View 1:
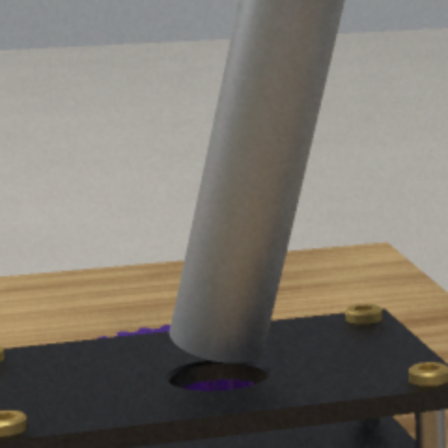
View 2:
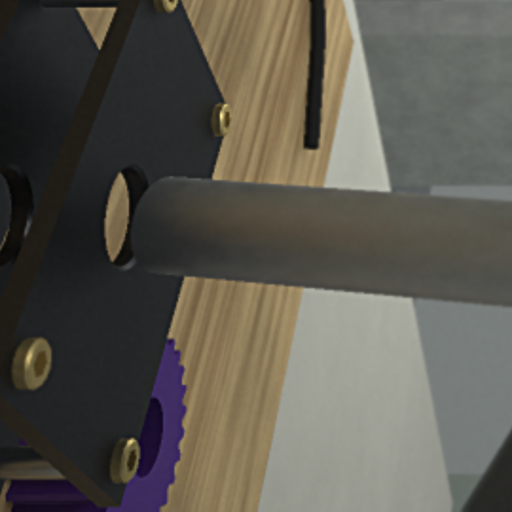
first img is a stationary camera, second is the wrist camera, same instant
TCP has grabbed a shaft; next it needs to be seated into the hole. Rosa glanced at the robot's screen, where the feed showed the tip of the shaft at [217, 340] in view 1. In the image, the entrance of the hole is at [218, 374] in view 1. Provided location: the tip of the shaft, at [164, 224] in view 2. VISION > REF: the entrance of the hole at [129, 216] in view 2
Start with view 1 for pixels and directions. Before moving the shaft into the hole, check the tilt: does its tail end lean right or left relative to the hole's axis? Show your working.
Tip at [217, 340]
50 mm back along its center line: [279, 55]
If it were straight, that would be at [201, 37]
The difference has a component of 76.2 px right
At about 6.38 px/mm, that's 76.2 / 6.38 = 11.9 mm
Its tail end leans asin(11.9 / 50) = 14° that way, so its tip points left
Answer: Right

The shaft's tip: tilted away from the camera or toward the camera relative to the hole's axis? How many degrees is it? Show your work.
If it were straight, the shaft would be seen about 74° from end-on
It's seen about 65° from end-on
Its tail end leans 74 - 65 = 9° toward the camera, so its tip points away from the camera
Answer: Away, 9°

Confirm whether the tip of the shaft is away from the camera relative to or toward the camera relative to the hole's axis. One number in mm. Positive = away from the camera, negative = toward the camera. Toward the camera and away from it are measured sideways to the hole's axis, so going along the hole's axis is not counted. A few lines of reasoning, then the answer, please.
View 1: tip at [217, 340], hole at [218, 374]
View 2: tip at [164, 224], hole at [129, 216]
Let g be the gap along the axis, d the offset away from view 1's camera, and s the offset to the right in view 1
s ≈ 0.0 mm
In view 1 it looks 5.7 mm out along the axis: 0.96 g + 0.3 d = 5.7
In view 2 it looks 1.3 mm across the axis (down is positive): 0.65 d + 0.76 s = 1.3
Solving: g = 5.3 mm, d = 2.0 mm
Answer: 2.0
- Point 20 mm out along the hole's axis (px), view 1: [212, 256]
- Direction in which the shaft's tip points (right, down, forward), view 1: [-0.23, 0.90, 0.36]
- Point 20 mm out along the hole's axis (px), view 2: [251, 216]
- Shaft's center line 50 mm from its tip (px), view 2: [439, 247]
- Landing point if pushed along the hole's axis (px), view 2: [132, 224]
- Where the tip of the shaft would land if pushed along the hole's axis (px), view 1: [218, 370]
